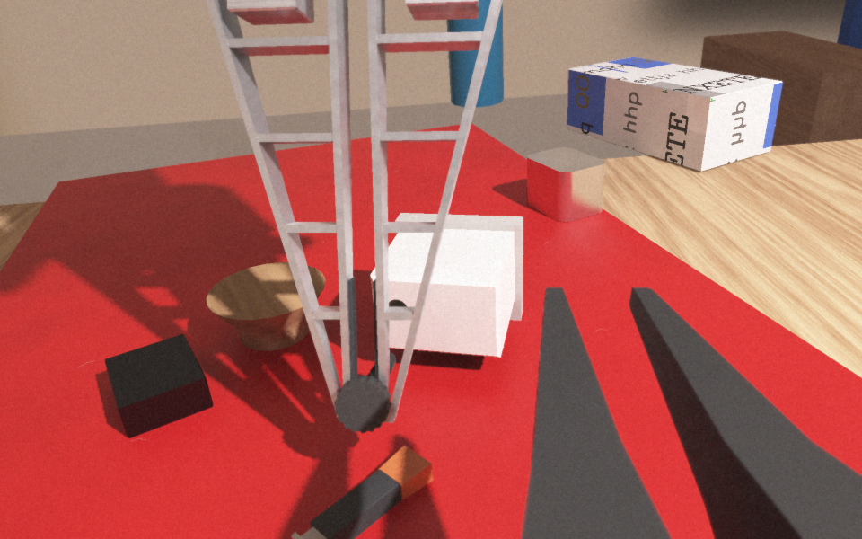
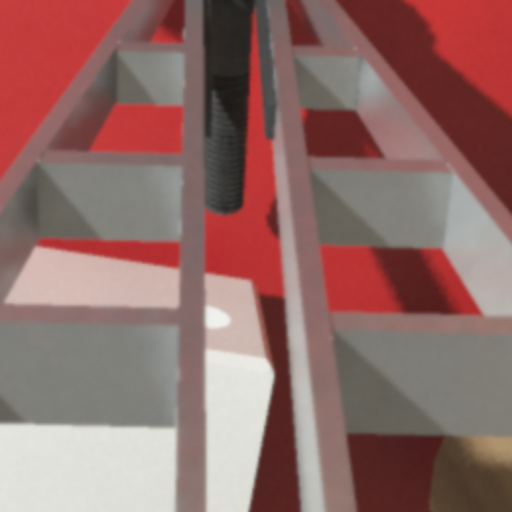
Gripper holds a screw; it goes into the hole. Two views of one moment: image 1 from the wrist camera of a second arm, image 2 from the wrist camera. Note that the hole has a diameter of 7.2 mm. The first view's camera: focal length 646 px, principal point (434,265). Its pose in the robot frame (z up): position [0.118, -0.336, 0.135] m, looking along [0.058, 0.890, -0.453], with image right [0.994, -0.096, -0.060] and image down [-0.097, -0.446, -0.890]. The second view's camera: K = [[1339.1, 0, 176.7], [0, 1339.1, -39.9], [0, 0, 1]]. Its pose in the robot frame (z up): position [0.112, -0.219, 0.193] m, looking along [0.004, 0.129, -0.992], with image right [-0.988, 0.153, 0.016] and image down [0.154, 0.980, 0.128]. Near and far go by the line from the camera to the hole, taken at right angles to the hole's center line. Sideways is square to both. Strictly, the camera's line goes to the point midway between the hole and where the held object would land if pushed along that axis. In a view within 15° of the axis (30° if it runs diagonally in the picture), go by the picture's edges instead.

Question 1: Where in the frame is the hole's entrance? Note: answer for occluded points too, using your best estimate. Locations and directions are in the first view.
(397,309)

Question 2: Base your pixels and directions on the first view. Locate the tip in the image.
(387,359)

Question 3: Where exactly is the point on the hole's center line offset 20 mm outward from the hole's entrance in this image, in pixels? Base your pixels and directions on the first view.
(379,342)

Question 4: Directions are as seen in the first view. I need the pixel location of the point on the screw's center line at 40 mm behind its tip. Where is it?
(363,404)

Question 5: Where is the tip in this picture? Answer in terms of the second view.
(222,203)

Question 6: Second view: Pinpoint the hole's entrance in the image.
(202,315)

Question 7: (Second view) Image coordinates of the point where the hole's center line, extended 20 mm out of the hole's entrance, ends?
(229,168)

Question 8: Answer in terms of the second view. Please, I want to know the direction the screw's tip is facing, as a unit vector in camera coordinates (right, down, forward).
[-0.02, 0.90, 0.44]

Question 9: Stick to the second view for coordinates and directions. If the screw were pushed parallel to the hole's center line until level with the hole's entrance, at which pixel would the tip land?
(208,281)

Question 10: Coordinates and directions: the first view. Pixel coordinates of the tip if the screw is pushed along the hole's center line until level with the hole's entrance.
(396,340)

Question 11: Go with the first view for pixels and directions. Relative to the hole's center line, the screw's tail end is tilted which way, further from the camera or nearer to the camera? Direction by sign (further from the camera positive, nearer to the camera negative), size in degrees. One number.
-21

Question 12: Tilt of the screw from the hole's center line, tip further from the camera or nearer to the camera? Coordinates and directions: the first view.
Further

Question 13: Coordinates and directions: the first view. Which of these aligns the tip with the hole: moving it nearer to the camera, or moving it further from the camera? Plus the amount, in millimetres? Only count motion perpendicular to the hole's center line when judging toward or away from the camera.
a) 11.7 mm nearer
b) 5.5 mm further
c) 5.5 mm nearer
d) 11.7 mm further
a

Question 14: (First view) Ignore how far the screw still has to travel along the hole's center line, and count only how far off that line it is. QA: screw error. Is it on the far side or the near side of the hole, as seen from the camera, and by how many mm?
Far side, 11.7 mm
